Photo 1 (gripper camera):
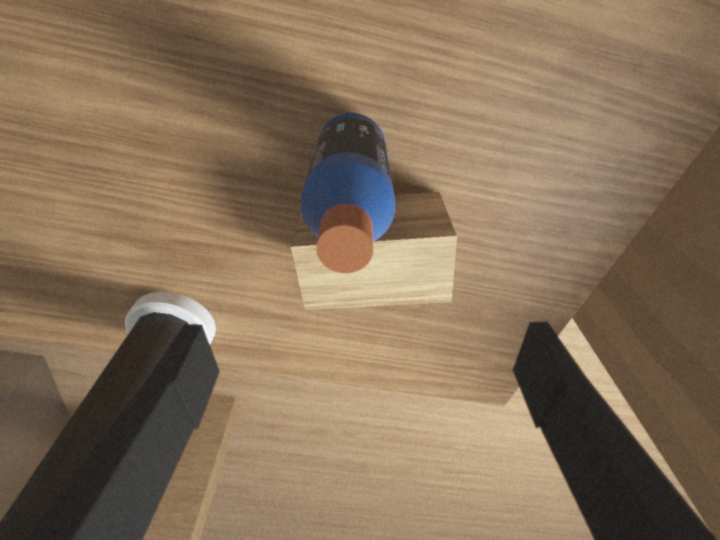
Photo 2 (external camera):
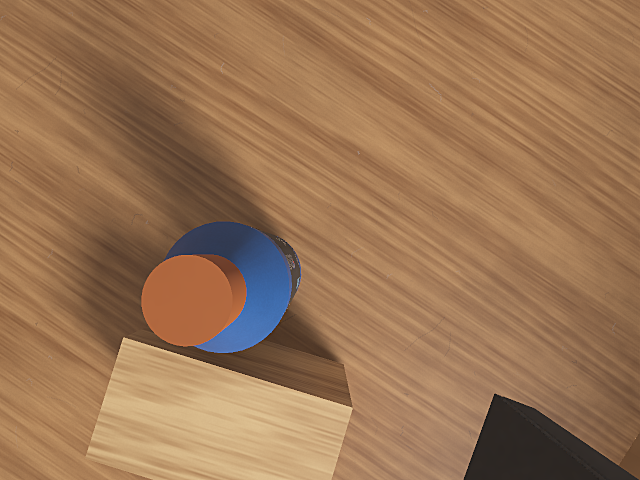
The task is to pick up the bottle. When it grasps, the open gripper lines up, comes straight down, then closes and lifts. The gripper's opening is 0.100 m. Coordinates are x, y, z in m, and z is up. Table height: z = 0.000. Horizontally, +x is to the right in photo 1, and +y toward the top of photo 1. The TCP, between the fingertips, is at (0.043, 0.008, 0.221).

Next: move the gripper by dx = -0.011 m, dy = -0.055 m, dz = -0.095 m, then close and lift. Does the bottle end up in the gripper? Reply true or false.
false

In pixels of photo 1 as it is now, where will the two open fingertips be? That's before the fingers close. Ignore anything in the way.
(265, 292) and (426, 291)

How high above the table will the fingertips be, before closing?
0.126 m

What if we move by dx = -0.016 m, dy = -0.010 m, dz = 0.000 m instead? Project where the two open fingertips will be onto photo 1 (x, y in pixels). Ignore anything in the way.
(173, 368) and (466, 367)

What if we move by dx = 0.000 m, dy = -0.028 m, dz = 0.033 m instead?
(198, 495) and (533, 495)

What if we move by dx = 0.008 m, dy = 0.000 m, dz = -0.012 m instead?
(244, 322) and (530, 321)

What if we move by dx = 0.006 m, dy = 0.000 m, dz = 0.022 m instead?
(207, 410) and (570, 409)

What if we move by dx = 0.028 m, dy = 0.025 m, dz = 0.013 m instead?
(279, 321) and (671, 319)

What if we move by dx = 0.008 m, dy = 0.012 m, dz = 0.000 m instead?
(229, 323) and (557, 321)

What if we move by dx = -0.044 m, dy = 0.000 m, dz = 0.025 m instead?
(20, 418) and (388, 417)

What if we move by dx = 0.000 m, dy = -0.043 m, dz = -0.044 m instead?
(262, 339) and (466, 337)
